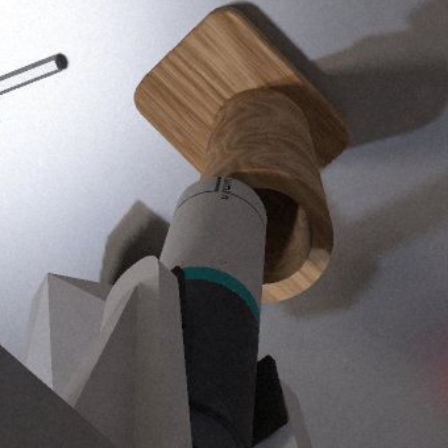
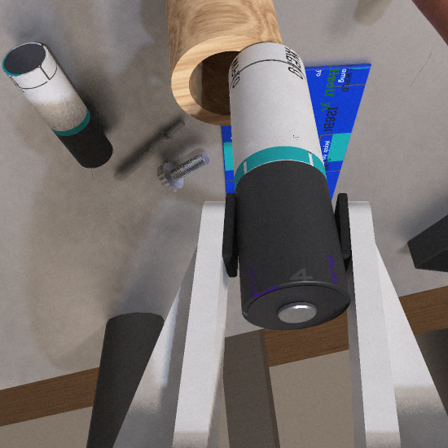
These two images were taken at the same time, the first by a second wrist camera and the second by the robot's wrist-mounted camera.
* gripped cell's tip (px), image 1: (220, 217)
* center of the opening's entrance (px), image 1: (260, 236)
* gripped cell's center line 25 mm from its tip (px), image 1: (209, 279)
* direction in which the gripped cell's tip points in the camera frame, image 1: [0.15, -0.30, 0.94]
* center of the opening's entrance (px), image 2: (231, 85)
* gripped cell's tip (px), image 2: (266, 76)
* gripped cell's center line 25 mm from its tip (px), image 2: (275, 141)
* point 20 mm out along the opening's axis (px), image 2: (239, 141)
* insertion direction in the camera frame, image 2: [-0.16, -0.87, 0.46]
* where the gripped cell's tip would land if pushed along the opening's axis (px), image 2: (265, 71)
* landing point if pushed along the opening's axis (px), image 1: (221, 214)
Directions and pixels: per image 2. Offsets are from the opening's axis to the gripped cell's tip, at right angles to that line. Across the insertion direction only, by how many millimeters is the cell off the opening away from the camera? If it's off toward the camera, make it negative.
-3.0 mm
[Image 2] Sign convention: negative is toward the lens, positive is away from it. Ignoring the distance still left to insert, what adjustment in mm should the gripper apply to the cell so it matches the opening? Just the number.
3.0
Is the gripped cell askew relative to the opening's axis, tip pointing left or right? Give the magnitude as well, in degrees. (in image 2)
3° right
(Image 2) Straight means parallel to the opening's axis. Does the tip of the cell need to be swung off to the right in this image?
No.
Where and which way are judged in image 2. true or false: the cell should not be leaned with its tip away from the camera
true
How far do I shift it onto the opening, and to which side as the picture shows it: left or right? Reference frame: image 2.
10.0 mm to the left
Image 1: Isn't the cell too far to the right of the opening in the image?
No
